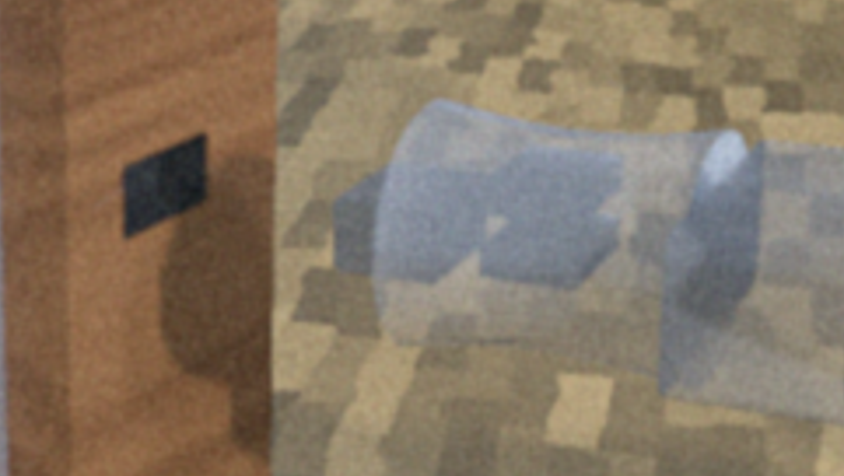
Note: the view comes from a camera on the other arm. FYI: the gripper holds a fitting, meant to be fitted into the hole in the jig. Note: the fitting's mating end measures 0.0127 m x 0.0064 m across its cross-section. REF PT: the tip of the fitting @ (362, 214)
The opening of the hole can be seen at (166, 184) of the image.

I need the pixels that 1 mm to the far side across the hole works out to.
6.0
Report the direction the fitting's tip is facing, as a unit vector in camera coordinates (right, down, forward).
[-0.91, -0.11, 0.40]
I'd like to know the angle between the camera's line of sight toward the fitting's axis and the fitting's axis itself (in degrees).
68°
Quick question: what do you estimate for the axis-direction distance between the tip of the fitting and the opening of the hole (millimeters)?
24 mm
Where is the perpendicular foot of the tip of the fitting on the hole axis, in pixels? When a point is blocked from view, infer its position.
(388, 236)
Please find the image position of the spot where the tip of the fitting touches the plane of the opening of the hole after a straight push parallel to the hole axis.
(136, 162)
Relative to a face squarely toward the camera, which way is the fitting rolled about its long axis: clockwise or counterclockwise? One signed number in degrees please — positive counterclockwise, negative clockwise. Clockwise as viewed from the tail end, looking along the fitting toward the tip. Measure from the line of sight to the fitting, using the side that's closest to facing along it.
19
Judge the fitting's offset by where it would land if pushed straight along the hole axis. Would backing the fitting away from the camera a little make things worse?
No
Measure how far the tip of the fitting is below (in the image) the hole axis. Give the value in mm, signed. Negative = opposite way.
-1
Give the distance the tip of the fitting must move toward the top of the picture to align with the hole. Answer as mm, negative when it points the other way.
-1
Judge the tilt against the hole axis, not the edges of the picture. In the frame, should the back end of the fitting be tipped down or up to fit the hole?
down
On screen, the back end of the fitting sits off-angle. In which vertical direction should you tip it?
Down
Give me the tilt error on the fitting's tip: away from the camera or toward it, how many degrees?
Toward the camera, 7°
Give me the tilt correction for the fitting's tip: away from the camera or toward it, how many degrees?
Away from the camera, 7°
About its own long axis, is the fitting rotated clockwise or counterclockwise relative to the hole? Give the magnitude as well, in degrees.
Clockwise, 2°
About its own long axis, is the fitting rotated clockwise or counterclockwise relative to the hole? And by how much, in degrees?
Clockwise, 2°
